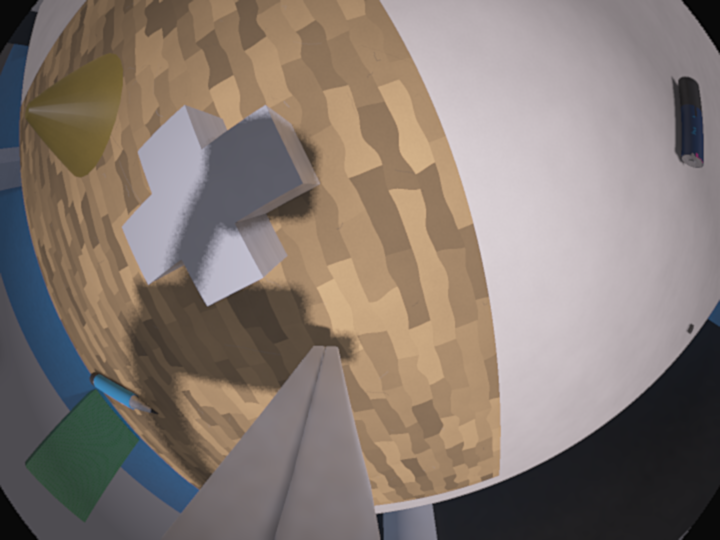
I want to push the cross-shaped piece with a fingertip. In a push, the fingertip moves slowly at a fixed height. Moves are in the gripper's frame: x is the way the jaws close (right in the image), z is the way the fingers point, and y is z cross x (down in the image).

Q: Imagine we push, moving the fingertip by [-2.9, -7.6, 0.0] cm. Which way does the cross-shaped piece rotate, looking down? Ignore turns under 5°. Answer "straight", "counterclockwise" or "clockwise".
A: counterclockwise

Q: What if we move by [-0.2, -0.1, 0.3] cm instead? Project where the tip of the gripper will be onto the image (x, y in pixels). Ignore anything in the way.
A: [322, 352]

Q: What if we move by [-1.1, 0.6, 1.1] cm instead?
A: [306, 354]
